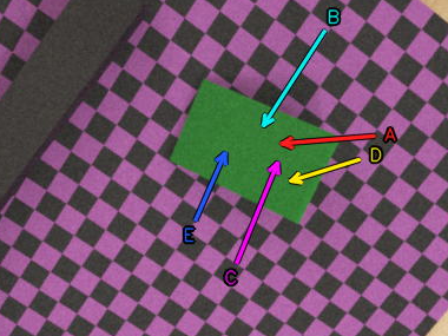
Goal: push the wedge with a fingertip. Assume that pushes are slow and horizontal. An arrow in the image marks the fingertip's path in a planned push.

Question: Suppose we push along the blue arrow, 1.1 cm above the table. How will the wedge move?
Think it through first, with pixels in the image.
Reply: The push goes from (195, 219) to (224, 153).
In the image, it goes mostly up.
The center of mass is at (266, 156).
The push's line passes left of the center of mass.
Pushing up, left of the center of mass, turns it clockwise.
Answer: It slides, and turns clockwise by about 30° (seen from above).
